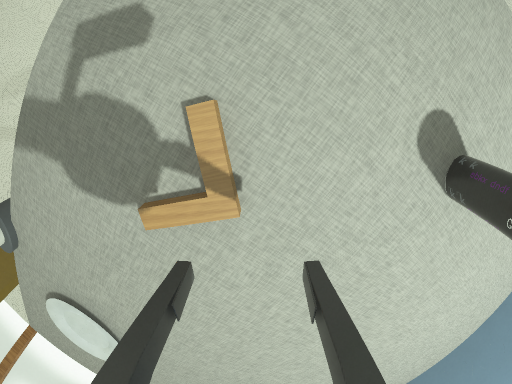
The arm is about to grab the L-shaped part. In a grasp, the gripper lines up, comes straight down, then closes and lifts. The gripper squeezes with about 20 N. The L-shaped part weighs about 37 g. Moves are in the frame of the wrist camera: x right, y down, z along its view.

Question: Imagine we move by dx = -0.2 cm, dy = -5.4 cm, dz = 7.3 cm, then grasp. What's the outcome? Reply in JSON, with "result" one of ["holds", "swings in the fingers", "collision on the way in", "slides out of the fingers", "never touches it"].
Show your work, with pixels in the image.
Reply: Open fingertips: [211, 182] and [284, 180]
Their height above the table: 0.3 cm
Way in: a finger hits the L-shaped part at [208, 193].
Answer: {"result": "collision on the way in"}

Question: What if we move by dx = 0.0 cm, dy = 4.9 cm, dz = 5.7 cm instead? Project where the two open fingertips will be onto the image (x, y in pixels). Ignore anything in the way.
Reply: [213, 300] and [287, 300]

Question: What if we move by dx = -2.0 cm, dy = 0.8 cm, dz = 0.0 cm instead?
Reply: [163, 279] and [268, 283]

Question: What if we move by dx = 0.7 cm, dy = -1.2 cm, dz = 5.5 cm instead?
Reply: [218, 234] and [298, 233]

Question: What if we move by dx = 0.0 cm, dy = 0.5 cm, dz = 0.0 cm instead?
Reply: [193, 277] and [302, 278]

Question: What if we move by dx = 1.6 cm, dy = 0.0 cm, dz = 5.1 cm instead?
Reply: [229, 249] and [310, 248]

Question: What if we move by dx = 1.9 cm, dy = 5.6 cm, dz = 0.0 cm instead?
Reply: [227, 346] and [324, 343]

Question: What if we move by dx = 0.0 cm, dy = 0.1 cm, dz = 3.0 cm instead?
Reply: [203, 257] and [294, 257]
